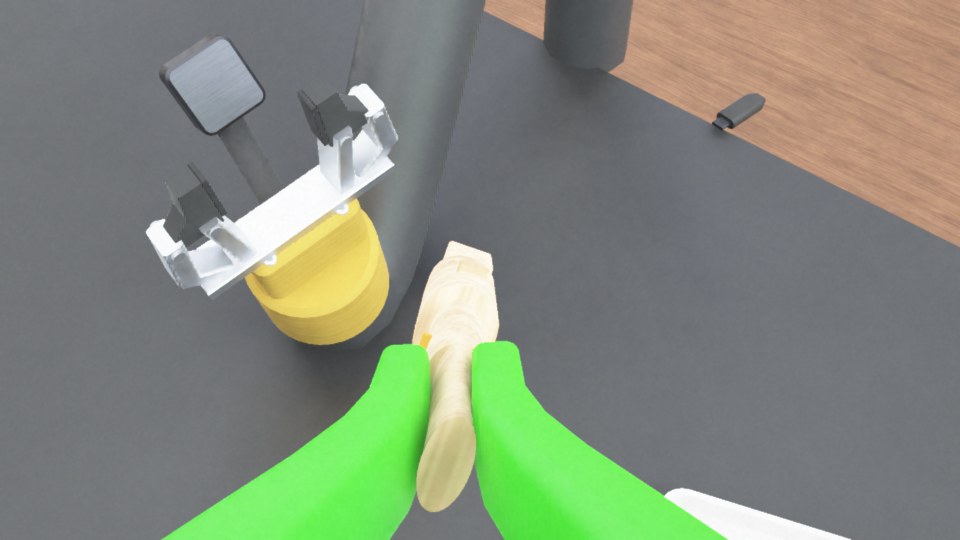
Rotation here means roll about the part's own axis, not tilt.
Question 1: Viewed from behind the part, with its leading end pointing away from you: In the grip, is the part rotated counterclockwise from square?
no

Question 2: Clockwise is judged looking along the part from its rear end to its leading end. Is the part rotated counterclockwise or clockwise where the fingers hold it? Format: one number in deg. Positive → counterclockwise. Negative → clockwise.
-21

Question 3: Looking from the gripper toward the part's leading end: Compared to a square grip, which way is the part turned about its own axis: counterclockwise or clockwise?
clockwise
